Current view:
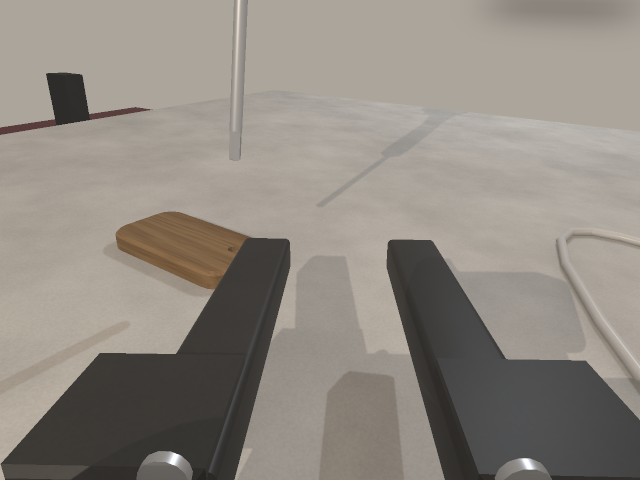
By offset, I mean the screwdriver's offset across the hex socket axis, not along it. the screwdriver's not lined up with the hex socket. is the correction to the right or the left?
to the left
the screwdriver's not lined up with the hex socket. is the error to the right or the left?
to the right
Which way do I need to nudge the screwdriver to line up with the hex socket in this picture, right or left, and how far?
Left, 1.5 mm
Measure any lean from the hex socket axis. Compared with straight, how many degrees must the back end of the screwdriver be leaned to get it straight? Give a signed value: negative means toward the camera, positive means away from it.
-4°
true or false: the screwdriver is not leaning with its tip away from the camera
true
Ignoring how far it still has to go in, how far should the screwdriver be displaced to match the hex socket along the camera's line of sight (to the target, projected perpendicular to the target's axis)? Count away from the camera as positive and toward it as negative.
+1.7 mm
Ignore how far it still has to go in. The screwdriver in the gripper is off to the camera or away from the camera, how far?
To the camera, 1.7 mm.
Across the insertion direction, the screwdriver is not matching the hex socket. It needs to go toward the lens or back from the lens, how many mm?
Back from the lens, 1.7 mm.
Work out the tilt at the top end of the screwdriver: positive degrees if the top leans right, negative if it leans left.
+4°
